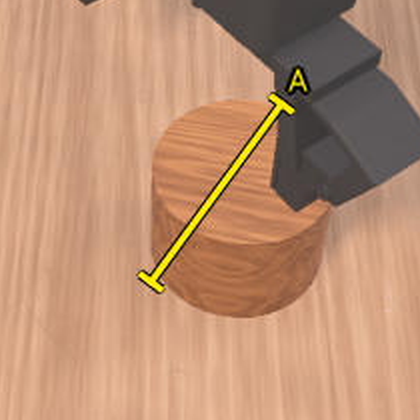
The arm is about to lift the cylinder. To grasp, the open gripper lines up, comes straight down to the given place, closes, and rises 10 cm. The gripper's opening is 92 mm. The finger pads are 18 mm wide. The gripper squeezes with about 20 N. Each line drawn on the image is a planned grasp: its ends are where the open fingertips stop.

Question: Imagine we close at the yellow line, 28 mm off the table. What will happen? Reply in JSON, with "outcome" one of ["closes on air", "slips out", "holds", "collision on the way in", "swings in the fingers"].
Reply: {"outcome": "holds"}
